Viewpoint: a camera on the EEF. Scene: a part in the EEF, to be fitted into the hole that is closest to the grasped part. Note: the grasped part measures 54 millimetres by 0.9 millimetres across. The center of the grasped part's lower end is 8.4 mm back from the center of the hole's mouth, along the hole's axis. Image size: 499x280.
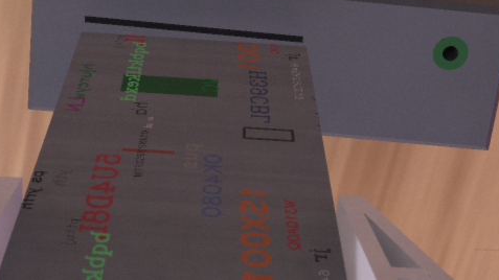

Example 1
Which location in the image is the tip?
(194, 40)

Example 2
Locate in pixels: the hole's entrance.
(194, 29)

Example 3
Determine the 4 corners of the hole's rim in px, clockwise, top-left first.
(87, 16), (300, 36), (300, 42), (87, 22)

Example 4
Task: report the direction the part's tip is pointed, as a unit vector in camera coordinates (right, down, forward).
[0.01, -0.42, 0.91]

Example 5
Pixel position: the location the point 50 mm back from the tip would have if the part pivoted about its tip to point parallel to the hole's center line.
(188, 129)

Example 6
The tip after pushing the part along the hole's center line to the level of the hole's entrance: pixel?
(194, 29)

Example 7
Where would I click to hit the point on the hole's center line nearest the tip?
(193, 40)

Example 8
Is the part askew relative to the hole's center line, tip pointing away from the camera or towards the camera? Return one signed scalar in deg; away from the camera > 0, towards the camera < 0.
-9

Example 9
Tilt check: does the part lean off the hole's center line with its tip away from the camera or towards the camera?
towards

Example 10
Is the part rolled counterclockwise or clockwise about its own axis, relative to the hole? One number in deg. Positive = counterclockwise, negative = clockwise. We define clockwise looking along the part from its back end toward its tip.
+2

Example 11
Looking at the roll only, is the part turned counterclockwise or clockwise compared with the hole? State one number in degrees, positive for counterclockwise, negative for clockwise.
+2
